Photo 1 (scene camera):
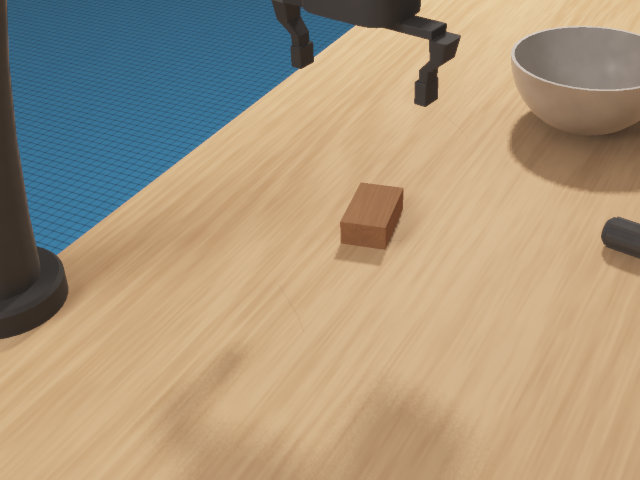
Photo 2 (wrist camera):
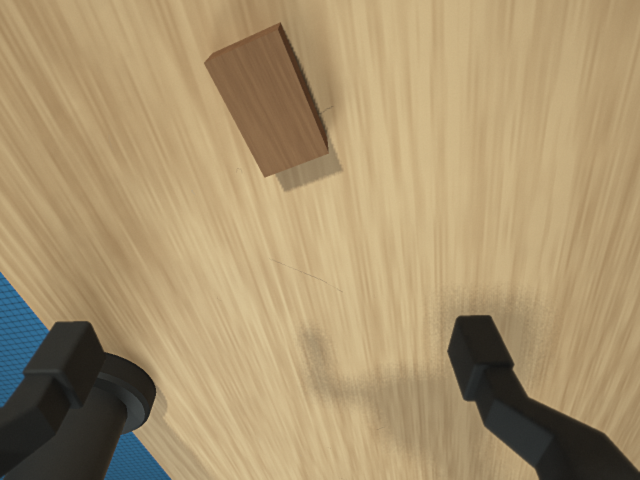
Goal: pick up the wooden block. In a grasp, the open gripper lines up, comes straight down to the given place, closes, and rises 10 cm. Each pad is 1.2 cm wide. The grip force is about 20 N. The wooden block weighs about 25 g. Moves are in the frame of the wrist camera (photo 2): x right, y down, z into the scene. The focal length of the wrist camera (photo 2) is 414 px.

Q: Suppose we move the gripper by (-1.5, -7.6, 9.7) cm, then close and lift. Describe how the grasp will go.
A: It's held firmly, and lifts cleanly.
